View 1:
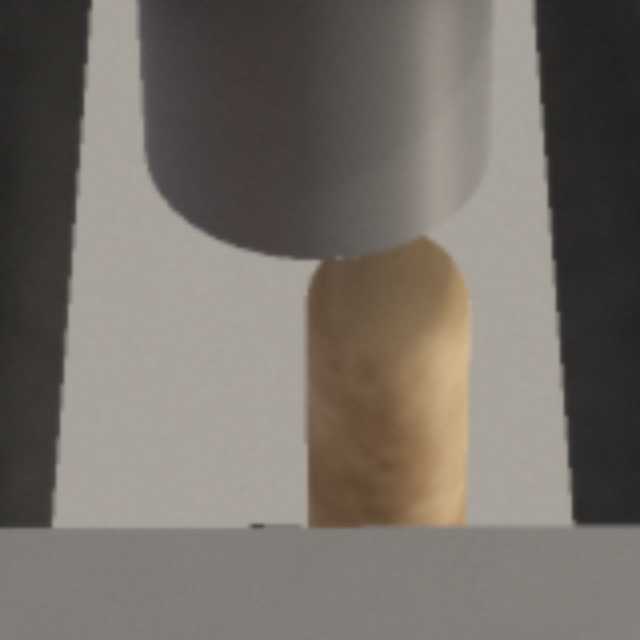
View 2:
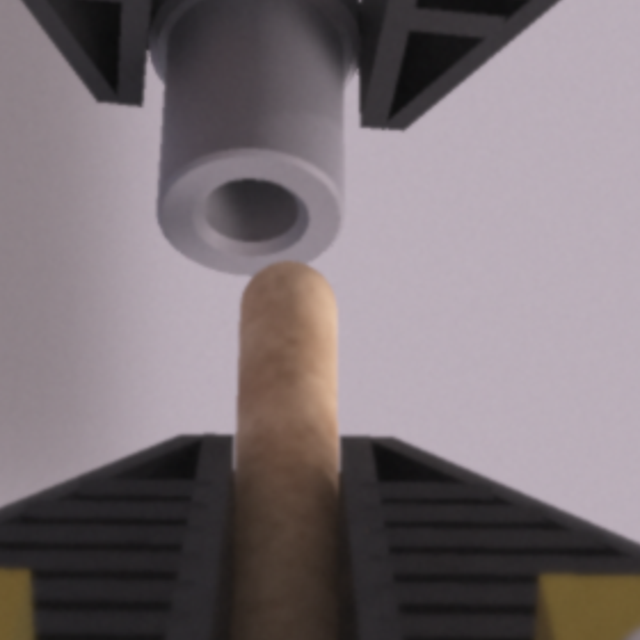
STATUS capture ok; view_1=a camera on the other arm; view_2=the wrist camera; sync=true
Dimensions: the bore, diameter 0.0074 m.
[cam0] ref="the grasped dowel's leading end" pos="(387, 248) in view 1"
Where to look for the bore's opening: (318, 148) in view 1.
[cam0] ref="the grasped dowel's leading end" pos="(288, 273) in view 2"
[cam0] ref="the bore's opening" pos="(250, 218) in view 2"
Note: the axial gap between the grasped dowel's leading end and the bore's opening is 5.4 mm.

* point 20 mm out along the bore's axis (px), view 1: (322, 488)
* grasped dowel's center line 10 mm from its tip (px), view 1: (387, 418)
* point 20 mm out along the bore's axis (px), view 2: (245, 432)
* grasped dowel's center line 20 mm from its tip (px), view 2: (286, 497)
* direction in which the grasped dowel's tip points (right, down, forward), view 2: [0.00, -0.81, 0.58]
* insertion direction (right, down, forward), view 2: [0.00, -0.81, 0.58]
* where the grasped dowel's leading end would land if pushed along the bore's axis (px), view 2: (289, 219)
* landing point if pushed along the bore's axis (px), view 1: (387, 152)
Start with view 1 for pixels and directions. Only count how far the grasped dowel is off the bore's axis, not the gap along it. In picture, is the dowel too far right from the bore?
Yes
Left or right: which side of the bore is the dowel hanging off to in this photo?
right
